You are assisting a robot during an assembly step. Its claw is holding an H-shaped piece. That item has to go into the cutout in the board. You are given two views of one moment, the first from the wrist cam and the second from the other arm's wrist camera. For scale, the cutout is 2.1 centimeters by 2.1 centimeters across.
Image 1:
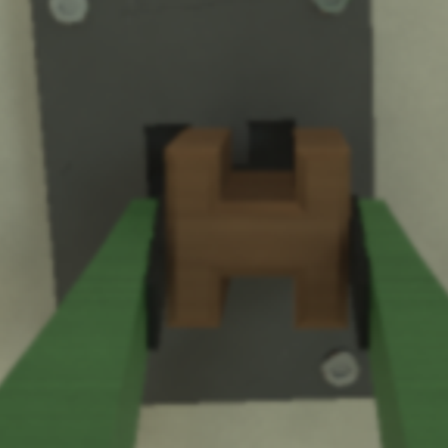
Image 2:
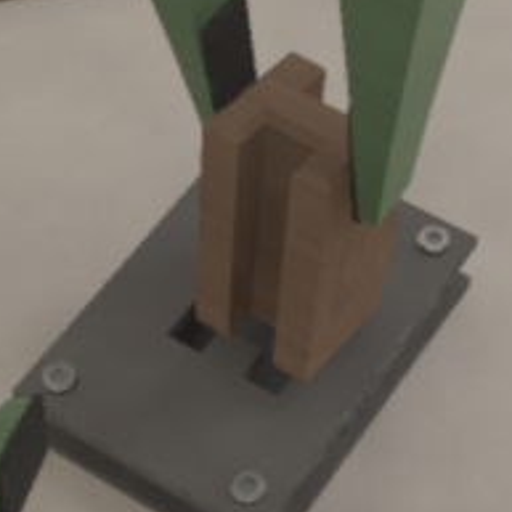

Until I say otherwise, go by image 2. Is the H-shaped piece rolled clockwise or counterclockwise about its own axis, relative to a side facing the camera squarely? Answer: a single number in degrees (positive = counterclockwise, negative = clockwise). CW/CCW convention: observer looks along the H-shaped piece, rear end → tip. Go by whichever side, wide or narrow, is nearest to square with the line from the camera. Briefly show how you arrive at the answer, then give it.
Across its tip, its midline runs from [241, 289] to [336, 344]
Square to the camera, that would run from [230, 309] to [346, 322]
So it's rolled about 31° clockwise
Answer: -31
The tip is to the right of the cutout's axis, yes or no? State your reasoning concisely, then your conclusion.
Tip at [288, 316], cutout at [258, 318]
Gap along the axis ≈ 4.8 mm
Pushed straight in, it lands at [288, 333]
Its miss has a component of 29.2 px right
Scale that way ≈ 6.35 px/mm
Offset = 29.2 / 6.35 = 4.6 mm
Answer: yes
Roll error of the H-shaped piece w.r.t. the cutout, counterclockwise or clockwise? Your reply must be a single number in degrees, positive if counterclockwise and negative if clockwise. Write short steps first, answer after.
Across its tip, its midline runs from [241, 289] to [336, 344]
Matched to the cutout, that would run from [240, 290] to [337, 342]
So it's rolled about 2° clockwise
Answer: -2
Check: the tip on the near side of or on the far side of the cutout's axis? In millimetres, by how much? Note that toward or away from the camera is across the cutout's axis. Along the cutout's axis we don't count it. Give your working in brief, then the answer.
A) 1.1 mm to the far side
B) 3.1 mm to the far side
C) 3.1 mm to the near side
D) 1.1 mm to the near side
Image 2: tip at [288, 316], cutout at [258, 318]
Image 1: tip at [262, 201], cutout at [223, 195]
Let g be the gap along the axis, d the offset away from image 2's camera, and s the offset to the right in image 2
s ≈ 4.6 mm
In image 2 it looks 0.0 mm out along the axis: 0.56 g + 0.83 d - 0.02 s = 0.0
In image 1 it looks 0.3 mm out along the axis: 0.27 g - 0.69 d - 0.67 s = 0.3
Solving: g = 4.7 mm, d = -3.1 mm
Answer: C
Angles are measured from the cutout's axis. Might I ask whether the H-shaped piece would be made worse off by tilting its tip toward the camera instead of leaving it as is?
Yes
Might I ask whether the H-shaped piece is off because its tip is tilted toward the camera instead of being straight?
Yes
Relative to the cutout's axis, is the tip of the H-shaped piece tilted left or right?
left
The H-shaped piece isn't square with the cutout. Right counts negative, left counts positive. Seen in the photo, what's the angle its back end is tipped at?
-5°
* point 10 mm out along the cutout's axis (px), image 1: [221, 215]
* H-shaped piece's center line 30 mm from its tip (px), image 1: [258, 229]
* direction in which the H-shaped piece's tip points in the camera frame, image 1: [0.02, -0.15, 0.99]
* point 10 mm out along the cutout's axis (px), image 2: [256, 281]
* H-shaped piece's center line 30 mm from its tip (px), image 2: [304, 169]
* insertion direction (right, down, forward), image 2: [-0.01, 0.48, 0.88]
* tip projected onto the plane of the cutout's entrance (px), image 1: [262, 192]
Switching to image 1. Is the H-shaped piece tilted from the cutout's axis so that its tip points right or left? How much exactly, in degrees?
right, 1 degree
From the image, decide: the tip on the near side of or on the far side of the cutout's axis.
near side
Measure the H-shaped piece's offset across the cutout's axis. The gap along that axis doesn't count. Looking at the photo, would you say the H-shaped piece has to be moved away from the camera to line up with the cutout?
Yes
